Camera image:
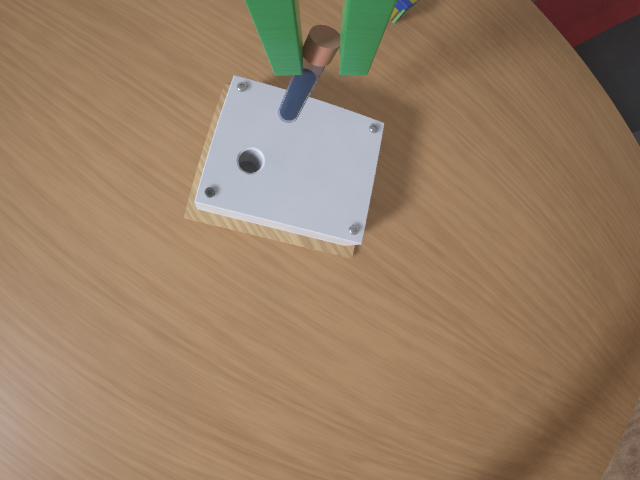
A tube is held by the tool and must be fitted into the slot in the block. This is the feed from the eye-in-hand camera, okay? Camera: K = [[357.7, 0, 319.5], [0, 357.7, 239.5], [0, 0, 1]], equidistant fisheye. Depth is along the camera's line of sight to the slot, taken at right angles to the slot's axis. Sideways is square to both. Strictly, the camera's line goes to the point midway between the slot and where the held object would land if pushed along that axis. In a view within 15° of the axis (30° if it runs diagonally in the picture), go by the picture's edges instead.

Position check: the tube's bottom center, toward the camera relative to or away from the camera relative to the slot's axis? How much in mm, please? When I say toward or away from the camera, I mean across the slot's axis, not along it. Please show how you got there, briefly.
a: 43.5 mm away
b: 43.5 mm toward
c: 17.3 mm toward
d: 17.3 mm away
Bottom at (287, 114), slot at (250, 160)
Gap along the axis ≈ 20.7 mm
Pushed straight in, it lands at (278, 132)
Its miss has a component of 37.3 px away from the camera
Scale that way ≈ 2.15 px/mm
Offset = 37.3 / 2.15 = 17.3 mm
Final answer: d

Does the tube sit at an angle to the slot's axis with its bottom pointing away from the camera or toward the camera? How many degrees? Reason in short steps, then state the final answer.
Bottom at (287, 114)
30 mm back along its center line: (310, 67)
If it were straight, that would be at (306, 80)
The difference has a component of 13.7 px away from the camera
At about 2.59 px/mm, that's 13.7 / 2.59 = 5.3 mm
Its top leans asin(5.3 / 30) = 10° that way, so its bottom points toward the camera
Final answer: Toward, 10 degrees

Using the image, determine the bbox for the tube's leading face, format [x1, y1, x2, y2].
[278, 107, 296, 122]

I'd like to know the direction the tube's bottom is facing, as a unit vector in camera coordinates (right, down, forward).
[-0.32, 0.21, 0.92]

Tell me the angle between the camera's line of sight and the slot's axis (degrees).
16 degrees

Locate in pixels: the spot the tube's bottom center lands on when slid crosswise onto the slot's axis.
(256, 146)
